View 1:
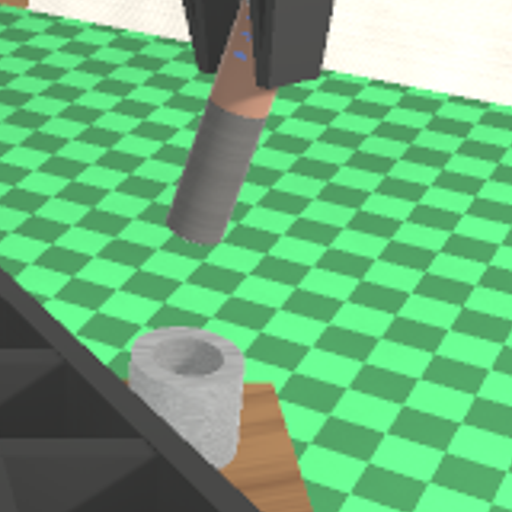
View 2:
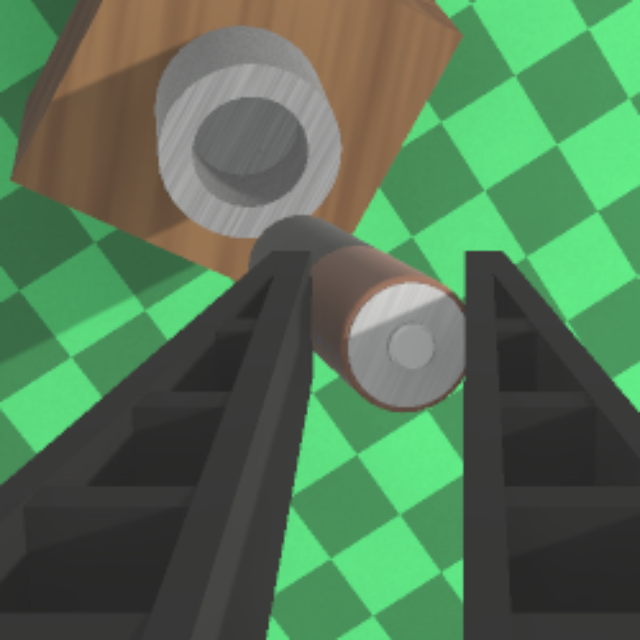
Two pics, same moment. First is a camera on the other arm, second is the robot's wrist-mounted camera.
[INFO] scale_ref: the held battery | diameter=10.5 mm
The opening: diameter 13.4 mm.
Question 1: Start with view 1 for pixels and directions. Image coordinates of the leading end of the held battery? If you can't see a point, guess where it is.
(193, 231)
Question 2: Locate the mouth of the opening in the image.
(187, 356)
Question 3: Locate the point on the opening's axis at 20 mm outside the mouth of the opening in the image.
(194, 263)
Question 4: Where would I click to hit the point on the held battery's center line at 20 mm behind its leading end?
(228, 132)
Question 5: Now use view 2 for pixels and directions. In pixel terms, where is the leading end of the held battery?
(299, 266)
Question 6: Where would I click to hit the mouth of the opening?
(250, 152)
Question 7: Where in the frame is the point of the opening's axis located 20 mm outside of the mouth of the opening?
(264, 209)
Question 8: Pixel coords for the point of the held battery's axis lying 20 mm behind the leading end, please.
(342, 296)
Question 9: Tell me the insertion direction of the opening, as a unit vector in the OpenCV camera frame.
[-0.19, -0.28, 0.94]
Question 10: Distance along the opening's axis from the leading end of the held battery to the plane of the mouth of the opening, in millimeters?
29 mm
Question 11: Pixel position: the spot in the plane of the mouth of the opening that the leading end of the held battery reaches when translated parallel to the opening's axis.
(275, 177)
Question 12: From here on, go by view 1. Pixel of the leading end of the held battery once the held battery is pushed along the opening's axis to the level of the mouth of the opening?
(182, 367)
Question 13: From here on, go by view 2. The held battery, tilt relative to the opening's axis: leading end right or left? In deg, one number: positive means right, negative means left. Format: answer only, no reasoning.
-8
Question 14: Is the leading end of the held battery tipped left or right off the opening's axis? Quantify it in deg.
8 degrees left
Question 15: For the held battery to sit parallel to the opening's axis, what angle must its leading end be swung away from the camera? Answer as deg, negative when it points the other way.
-11
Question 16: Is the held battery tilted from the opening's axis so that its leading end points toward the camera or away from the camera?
Away
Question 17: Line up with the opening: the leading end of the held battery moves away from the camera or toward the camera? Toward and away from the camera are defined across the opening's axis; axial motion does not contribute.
Toward
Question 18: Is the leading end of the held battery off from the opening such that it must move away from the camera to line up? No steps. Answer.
No
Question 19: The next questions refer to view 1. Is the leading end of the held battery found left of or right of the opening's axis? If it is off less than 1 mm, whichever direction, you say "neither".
neither
